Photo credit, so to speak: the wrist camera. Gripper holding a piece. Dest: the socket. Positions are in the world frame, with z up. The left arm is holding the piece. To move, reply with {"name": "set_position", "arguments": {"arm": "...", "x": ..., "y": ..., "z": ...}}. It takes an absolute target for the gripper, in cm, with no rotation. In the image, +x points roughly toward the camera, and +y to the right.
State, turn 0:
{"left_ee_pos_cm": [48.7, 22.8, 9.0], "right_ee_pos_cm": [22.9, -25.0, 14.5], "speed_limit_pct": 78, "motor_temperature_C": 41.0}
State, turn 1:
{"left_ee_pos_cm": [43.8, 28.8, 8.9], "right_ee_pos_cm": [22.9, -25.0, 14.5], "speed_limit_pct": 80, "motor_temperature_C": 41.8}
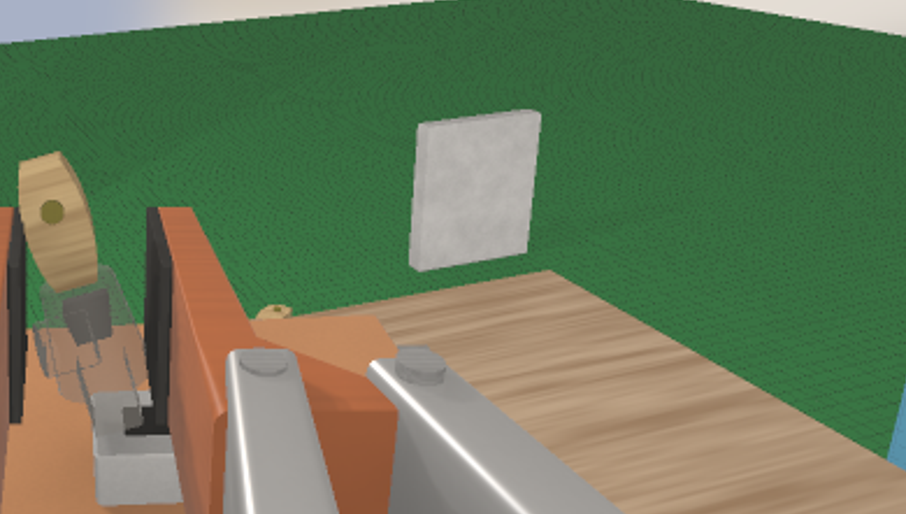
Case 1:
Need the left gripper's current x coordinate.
43.8
